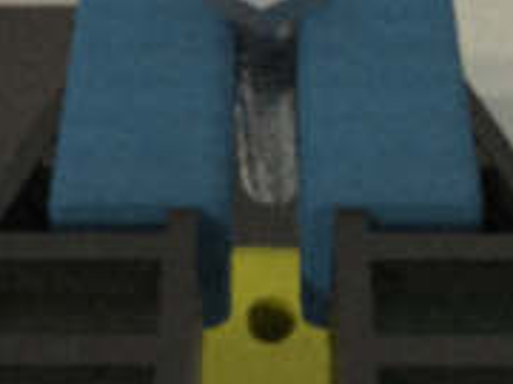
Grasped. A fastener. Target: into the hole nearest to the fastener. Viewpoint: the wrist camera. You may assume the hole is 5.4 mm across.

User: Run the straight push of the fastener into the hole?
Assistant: Yes. It's lined up and straight, so push it straight in.

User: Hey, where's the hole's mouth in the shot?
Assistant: (271, 319)

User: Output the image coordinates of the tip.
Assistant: (272, 178)

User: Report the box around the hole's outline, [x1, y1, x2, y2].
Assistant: [246, 295, 296, 343]

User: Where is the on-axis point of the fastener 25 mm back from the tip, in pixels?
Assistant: (266, 38)

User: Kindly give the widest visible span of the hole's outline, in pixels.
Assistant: 51 px

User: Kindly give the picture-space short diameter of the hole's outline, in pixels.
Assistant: 49 px

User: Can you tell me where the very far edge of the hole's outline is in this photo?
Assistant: (271, 295)

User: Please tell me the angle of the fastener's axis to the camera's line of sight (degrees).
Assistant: 22°

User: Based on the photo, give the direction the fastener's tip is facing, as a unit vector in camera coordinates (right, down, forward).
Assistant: [0.02, 0.44, 0.90]

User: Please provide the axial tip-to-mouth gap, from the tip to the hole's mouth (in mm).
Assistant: 38 mm

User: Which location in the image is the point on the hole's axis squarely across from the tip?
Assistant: (272, 178)

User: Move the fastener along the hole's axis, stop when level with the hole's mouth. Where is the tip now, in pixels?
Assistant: (271, 319)
